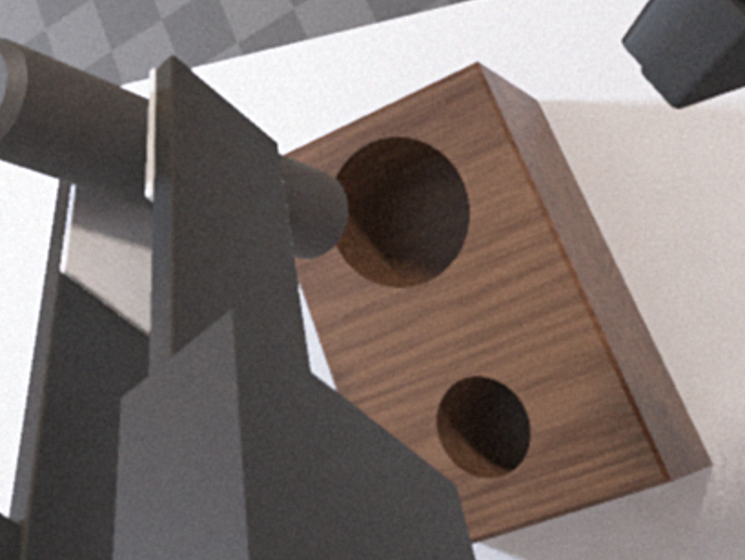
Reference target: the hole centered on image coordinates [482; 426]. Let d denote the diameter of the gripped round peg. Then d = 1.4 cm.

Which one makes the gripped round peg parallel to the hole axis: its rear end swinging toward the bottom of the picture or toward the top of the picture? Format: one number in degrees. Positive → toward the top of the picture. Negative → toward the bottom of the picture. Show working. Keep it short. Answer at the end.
Tip at (315, 216)
50 mm back along its center line: (102, 137)
If it were straight, that would be at (148, 175)
The difference has a component of 39.3 px toward the top of the picture
At about 7.93 px/mm, that's 39.3 / 7.93 = 5.0 mm
Its rear end leans asin(5.0 / 50) = 6° that way, so its tip points toward the bottom of the picture
Final answer: -6
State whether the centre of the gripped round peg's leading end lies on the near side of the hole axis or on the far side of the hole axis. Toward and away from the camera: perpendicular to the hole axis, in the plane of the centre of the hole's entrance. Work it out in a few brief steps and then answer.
Tip at (315, 216), hole at (482, 426)
Gap along the axis ≈ 32.5 mm
Pushed straight in, it lands at (391, 234)
Its miss has a component of 93.0 px to the far side
Scale that way ≈ 5.71 px/mm
Offset = 93.0 / 5.71 = 16.3 mm
Final answer: Far side
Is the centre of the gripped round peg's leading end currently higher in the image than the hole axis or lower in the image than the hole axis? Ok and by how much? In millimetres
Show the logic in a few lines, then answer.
Tip at (315, 216), hole at (482, 426)
Gap along the axis ≈ 32.5 mm
Pushed straight in, it lands at (391, 234)
Its miss has a component of 183.8 px toward the top of the picture
Scale that way ≈ 6.11 px/mm
Offset = 183.8 / 6.11 = 30.1 mm
Final answer: Higher, 30.1 mm
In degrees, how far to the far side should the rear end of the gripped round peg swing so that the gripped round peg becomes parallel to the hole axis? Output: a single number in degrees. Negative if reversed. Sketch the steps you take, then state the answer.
Tip at (315, 216)
50 mm back along its center line: (102, 137)
If it were straight, that would be at (148, 175)
The difference has a component of 52.8 px to the far side
At about 6.56 px/mm, that's 52.8 / 6.56 = 8.0 mm
Its rear end leans asin(8.0 / 50) = 9° that way, so its tip points to the near side
Final answer: -9
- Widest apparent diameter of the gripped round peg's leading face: 68 px
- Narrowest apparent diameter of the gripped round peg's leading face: 56 px
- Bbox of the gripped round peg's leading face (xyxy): [287, 182, 344, 250]
